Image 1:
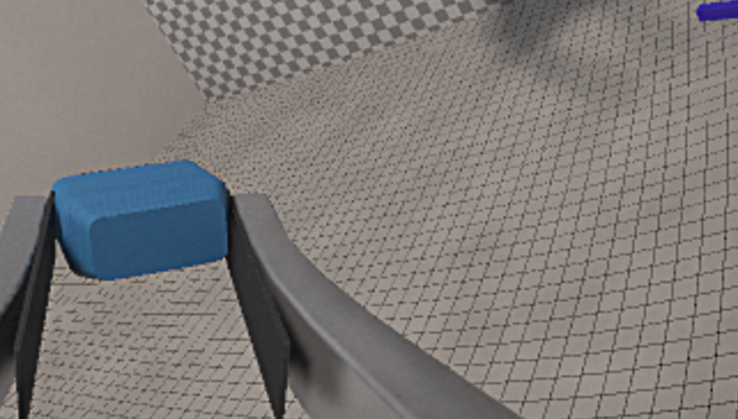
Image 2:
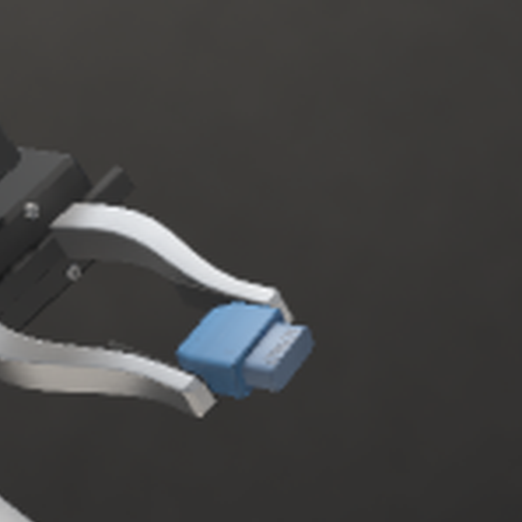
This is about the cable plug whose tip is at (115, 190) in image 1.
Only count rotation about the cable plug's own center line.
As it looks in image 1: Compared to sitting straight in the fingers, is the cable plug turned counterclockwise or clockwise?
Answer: counterclockwise
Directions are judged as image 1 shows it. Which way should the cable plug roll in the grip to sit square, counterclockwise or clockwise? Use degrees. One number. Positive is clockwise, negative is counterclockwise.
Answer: +6
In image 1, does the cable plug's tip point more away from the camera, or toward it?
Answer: away
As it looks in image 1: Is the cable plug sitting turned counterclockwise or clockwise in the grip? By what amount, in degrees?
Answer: counterclockwise, 6°
